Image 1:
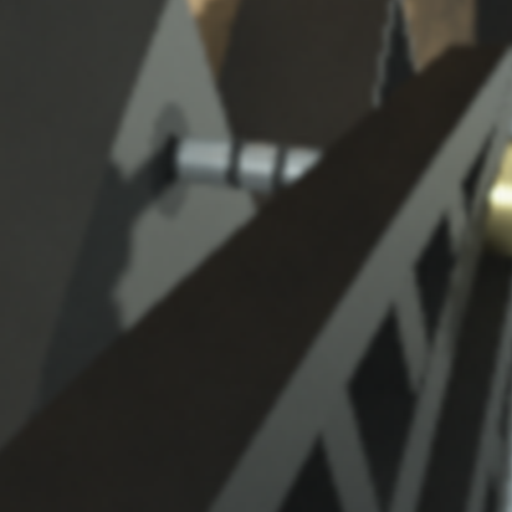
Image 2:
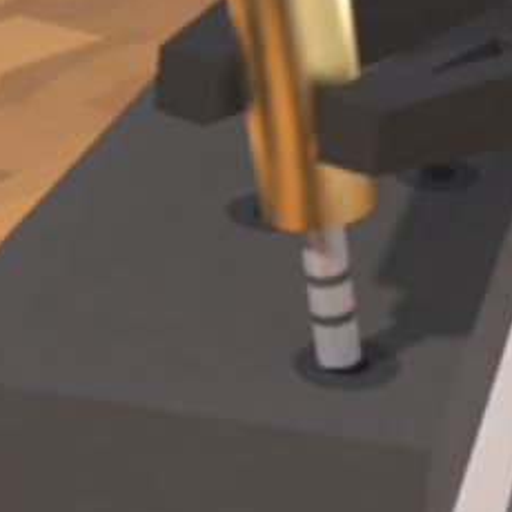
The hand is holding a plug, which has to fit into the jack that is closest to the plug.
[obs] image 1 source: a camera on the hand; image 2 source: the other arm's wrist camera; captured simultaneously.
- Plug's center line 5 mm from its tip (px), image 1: (241, 165)
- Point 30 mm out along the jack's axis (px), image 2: (359, 11)
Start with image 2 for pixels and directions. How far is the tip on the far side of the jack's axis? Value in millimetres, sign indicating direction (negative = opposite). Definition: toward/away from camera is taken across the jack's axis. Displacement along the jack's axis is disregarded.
0
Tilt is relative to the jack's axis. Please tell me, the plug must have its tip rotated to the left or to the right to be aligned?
To the left.
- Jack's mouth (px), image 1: (171, 160)
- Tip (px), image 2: (340, 363)
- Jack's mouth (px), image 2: (346, 363)
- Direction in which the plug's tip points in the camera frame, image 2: [0.14, 0.89, 0.44]
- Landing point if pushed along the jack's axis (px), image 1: (174, 157)
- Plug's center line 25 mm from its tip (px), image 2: (299, 72)
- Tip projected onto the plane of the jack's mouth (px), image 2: (340, 366)
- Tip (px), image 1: (178, 158)
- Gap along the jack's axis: 0 mm
